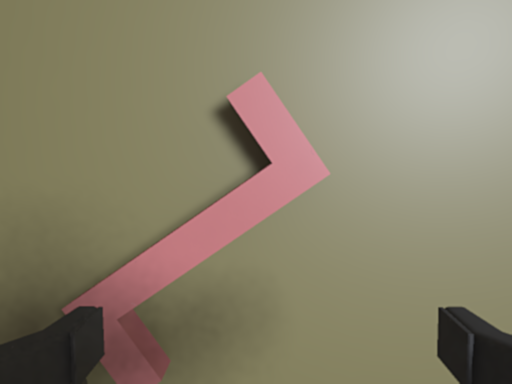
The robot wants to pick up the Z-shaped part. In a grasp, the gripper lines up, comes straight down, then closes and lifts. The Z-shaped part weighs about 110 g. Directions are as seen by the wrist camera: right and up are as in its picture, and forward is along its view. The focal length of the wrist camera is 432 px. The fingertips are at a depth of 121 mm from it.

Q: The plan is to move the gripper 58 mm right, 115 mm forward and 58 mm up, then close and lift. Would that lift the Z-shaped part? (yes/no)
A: no
